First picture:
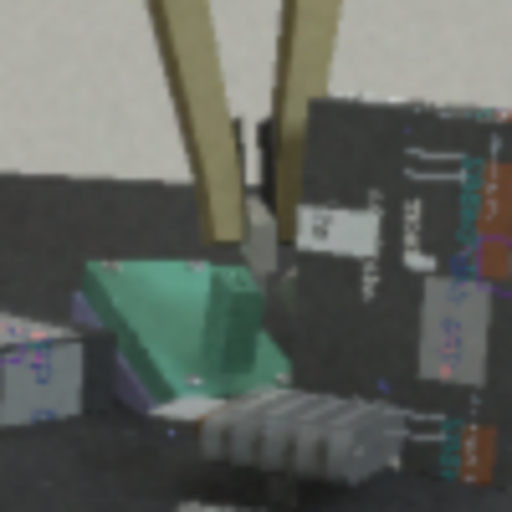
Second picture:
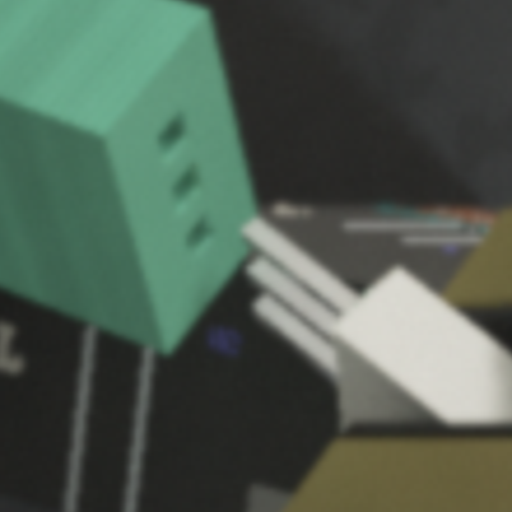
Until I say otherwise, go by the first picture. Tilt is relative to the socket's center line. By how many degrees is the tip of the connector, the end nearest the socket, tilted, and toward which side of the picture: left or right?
8° to the right

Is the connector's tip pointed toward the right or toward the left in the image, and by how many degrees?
Toward the right, 8°

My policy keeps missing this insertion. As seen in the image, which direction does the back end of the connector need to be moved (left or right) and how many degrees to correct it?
Right, 8 degrees

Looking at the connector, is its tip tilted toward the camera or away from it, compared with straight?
away

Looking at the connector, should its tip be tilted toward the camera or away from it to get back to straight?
toward

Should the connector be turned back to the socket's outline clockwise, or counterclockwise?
clockwise

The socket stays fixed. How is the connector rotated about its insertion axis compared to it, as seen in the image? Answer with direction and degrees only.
counterclockwise 4 degrees

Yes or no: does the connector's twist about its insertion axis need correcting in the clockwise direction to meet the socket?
Yes

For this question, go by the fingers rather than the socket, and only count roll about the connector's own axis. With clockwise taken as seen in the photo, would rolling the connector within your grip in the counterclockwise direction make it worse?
Yes

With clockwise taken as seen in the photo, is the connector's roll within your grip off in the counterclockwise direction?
Yes

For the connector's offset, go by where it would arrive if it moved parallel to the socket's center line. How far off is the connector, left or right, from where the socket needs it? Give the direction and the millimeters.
5 mm right

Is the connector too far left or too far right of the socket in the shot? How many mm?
Right, 5 mm

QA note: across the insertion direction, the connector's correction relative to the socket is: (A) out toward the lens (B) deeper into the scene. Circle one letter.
B

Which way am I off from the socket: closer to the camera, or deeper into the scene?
Closer to the camera.
